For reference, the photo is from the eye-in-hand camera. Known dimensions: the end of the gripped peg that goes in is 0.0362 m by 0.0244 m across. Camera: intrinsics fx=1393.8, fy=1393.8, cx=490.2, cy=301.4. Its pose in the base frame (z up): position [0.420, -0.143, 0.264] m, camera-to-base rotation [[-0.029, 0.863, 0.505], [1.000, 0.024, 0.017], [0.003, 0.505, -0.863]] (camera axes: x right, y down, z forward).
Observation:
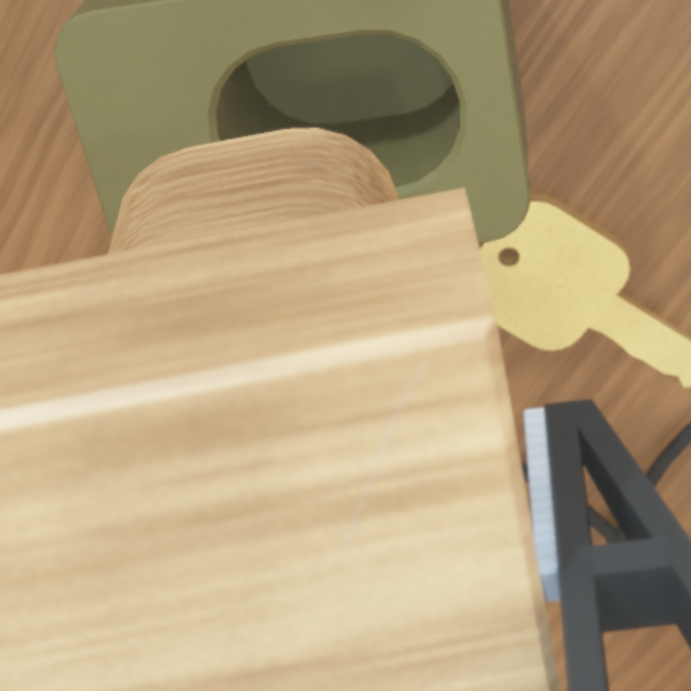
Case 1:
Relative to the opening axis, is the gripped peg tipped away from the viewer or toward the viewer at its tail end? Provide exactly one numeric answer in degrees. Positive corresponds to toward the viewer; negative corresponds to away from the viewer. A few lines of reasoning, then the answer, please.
If it were straight, the gripped peg would be seen about 28° from end-on
It's seen about 26° from end-on
Its tail end leans 28 - 26 = 2° toward the viewer, so its leading end points away from the viewer
Final answer: 2

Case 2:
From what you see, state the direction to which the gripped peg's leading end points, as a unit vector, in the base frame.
[0.02, -0.11, -0.99]

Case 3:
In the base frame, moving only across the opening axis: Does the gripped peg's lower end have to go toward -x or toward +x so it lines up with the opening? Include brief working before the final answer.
Move to the right ≈ 6.6 mm, along [0.27, 0.96, 0.00]
Move away from the viewer ≈ -3.2 mm, along [0.96, -0.27, 0.00]
x: 6.6 × 0.27 + -3.2 × 0.96 = -1.3 mm
Final answer: -x

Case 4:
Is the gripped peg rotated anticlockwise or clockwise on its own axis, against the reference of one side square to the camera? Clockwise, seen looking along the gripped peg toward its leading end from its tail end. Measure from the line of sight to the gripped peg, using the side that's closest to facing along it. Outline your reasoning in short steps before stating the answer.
Across its leading end, its midline runs from (131, 245) to (389, 197)
Square to the camera, that would run from (126, 211) to (391, 230)
So it's rolled about 16° anticlockwise
Final answer: Anticlockwise

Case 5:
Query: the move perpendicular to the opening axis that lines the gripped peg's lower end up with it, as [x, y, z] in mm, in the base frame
[-1.3, 7.2, 0.0]

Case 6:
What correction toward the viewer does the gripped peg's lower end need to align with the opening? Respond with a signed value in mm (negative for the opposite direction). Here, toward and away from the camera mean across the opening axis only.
3.2

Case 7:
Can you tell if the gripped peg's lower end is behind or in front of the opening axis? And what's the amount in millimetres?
3.2 mm behind

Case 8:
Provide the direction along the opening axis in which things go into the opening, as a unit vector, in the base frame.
[0.00, 0.00, -1.00]

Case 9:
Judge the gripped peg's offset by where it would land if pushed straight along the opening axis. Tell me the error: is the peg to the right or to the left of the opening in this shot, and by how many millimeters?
To the left, 6.6 millimeters

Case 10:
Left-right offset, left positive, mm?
6.6 mm

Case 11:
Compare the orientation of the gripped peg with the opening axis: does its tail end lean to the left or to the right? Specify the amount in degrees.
6° right
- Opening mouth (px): (337, 121)
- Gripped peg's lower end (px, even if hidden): (260, 221)
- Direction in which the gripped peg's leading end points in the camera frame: [-0.11, -0.49, 0.87]
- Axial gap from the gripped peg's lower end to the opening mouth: 30.2 mm
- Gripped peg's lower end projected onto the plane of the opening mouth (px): (289, 128)
